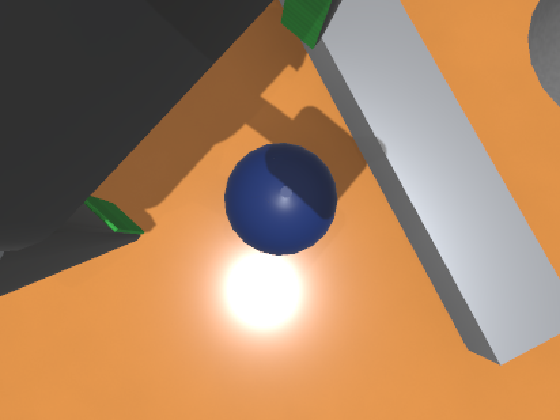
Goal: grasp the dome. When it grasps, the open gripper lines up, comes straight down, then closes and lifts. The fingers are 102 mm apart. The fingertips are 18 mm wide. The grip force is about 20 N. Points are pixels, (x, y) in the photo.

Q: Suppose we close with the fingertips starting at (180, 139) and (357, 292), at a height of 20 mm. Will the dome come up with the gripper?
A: No
